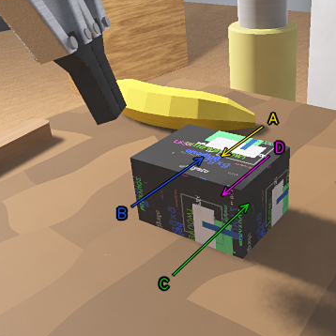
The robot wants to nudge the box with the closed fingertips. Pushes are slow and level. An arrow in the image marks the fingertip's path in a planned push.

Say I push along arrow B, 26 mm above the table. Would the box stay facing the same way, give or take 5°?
No.
